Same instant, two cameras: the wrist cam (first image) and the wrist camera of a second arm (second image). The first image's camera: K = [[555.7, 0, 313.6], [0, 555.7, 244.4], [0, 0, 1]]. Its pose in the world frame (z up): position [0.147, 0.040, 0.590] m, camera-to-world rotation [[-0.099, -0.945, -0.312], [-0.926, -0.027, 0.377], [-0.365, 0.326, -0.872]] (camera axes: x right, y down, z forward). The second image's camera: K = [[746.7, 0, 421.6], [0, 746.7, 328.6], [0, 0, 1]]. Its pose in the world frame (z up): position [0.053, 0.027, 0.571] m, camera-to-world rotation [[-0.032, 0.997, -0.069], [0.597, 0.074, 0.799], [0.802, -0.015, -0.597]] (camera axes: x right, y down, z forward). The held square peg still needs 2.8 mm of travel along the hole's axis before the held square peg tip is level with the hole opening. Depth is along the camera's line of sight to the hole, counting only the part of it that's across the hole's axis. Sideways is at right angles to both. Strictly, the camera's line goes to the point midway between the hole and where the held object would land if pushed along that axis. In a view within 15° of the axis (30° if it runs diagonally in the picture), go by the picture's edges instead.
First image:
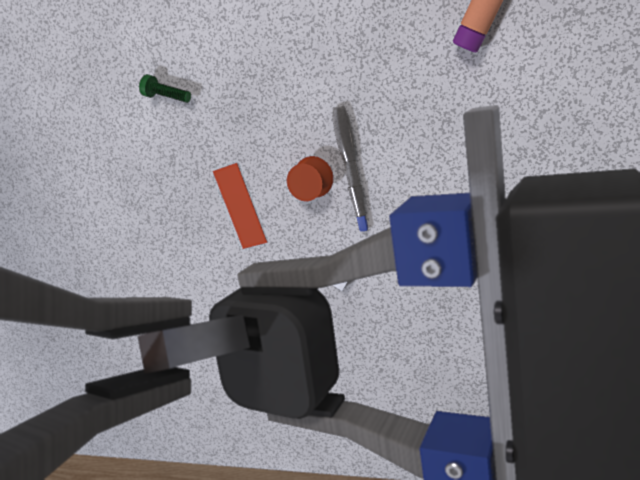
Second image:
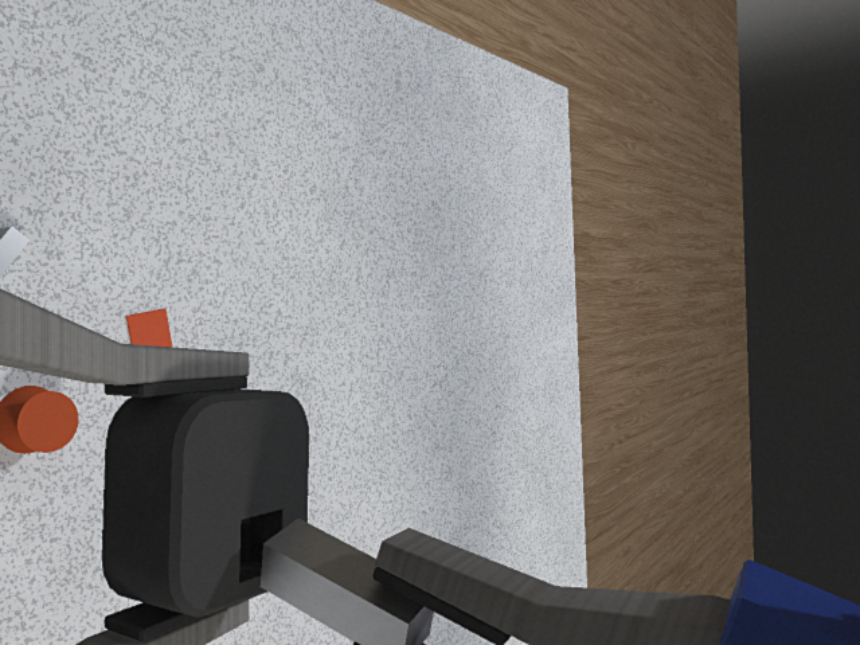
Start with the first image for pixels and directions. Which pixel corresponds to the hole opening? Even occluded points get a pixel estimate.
(244, 333)
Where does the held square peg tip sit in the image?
(234, 334)
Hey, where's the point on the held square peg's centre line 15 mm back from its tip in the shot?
(192, 343)
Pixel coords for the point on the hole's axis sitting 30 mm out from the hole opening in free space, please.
(167, 393)
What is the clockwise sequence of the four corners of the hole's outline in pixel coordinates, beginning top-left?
(226, 314), (256, 318), (262, 352), (232, 347)
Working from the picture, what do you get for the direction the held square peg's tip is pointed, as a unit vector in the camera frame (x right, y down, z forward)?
[0.55, -0.01, 0.84]
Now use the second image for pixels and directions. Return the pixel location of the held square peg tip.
(279, 551)
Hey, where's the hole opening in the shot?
(262, 544)
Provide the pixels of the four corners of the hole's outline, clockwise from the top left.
(241, 520), (282, 509), (281, 567), (239, 582)
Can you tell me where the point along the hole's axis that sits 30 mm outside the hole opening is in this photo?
(419, 575)
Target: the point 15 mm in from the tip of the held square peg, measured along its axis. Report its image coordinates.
(354, 593)
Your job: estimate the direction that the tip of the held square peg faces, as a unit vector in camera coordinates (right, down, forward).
[-0.85, -0.30, 0.42]
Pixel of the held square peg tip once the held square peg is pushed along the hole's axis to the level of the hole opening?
(266, 549)
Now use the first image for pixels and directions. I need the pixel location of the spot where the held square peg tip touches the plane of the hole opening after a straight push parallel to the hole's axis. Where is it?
(240, 329)
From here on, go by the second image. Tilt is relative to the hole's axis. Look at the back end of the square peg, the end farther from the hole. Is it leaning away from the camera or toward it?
Away
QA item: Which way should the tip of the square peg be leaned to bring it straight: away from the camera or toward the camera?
The tip should be leaned 10° away from the camera.
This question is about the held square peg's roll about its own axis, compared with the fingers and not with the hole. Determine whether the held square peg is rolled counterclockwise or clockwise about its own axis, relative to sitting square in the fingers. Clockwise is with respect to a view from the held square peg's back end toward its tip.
counterclockwise
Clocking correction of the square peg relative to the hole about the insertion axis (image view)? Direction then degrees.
CW 17 deg
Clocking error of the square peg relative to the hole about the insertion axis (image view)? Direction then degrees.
CCW 17 deg
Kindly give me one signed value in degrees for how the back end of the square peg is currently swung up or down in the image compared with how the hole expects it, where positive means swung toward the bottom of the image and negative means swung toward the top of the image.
+15°
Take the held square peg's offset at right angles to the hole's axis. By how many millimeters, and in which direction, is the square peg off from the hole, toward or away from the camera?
1.5 mm away from the camera
